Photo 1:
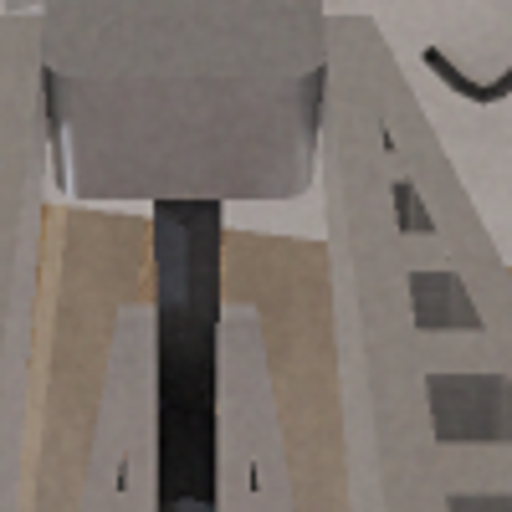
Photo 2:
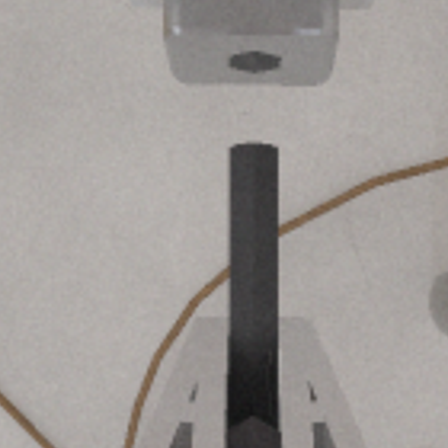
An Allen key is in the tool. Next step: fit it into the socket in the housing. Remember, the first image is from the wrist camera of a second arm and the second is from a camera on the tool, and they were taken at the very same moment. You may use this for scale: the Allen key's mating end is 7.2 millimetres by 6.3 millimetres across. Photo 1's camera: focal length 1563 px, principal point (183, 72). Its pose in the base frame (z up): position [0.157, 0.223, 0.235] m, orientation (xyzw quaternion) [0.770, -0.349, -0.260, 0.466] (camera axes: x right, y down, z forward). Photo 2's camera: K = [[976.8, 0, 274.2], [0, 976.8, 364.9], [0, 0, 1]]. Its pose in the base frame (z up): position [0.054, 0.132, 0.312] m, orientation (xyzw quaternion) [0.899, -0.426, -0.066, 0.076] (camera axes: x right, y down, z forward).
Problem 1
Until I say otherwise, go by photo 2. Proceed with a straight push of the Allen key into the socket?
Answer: Yes. It's lined up and straight, so slide it straight in.
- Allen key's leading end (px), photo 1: (188, 192)
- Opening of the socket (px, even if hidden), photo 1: (188, 116)
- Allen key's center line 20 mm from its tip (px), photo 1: (187, 310)
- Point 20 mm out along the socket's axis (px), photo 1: (187, 248)
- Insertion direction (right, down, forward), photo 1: [0.00, -0.66, -0.76]
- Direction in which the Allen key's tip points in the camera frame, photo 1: [0.00, -0.66, -0.76]
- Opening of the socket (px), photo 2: (254, 62)
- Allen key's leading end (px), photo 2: (254, 148)
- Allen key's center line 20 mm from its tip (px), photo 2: (253, 303)
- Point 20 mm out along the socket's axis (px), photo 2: (253, 215)
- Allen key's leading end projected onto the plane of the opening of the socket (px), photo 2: (254, 62)
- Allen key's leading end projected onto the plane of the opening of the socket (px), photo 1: (188, 114)
